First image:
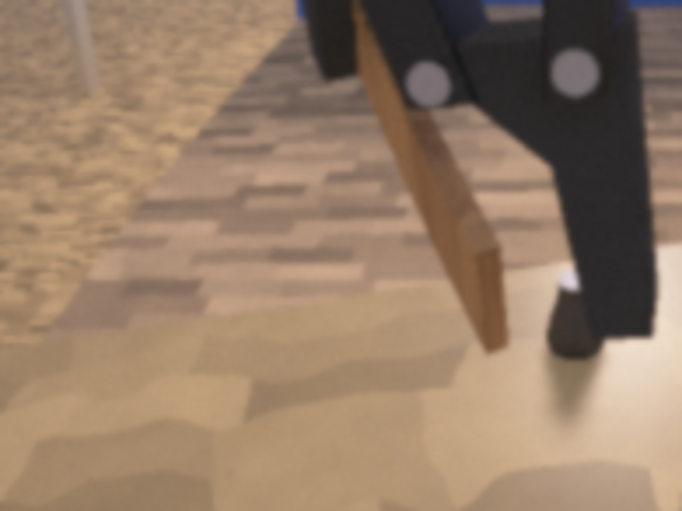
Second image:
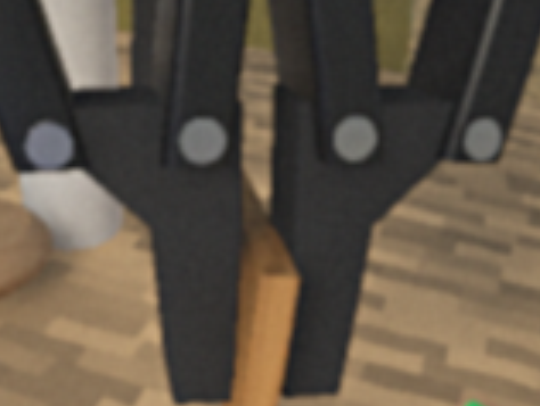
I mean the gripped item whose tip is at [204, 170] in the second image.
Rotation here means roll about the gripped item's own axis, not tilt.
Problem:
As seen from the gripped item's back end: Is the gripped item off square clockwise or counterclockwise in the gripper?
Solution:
Clockwise
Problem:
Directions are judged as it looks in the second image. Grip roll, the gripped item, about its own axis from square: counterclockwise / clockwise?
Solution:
Clockwise
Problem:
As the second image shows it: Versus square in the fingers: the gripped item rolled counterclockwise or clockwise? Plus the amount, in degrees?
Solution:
5° clockwise
